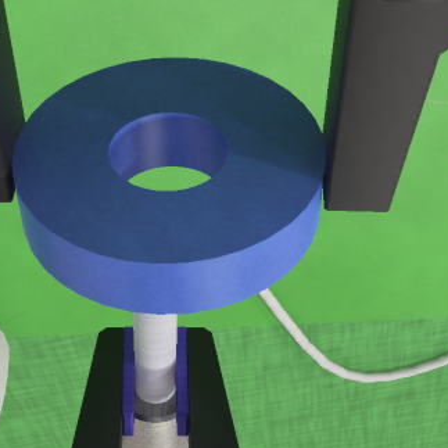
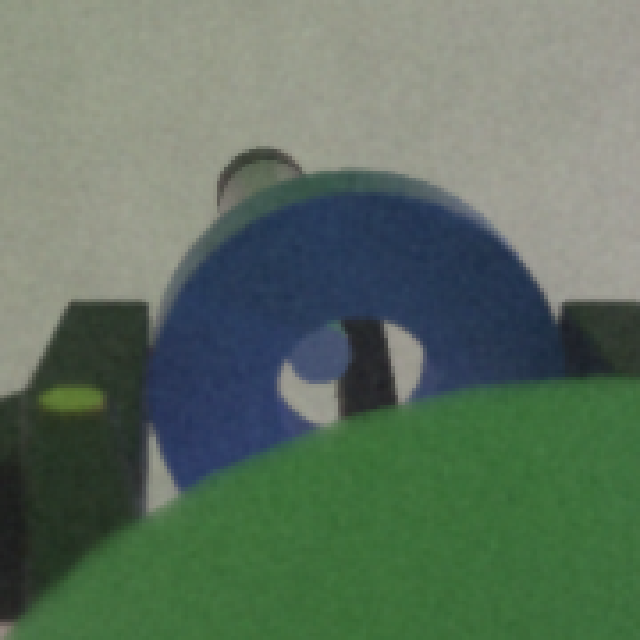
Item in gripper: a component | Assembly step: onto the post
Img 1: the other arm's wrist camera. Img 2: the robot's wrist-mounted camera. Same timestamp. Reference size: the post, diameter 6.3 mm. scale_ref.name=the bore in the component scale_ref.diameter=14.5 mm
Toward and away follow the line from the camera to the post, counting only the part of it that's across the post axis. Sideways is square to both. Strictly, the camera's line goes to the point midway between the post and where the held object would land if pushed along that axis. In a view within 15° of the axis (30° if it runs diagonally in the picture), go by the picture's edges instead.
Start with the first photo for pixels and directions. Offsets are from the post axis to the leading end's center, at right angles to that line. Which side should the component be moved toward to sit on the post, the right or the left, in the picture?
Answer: left
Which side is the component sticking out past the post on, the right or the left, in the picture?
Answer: right
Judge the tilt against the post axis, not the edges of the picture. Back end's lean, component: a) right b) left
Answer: b
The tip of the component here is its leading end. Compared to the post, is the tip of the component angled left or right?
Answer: Right.
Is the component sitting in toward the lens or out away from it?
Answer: out
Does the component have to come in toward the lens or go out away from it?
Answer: in
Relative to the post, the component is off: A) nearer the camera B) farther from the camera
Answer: B
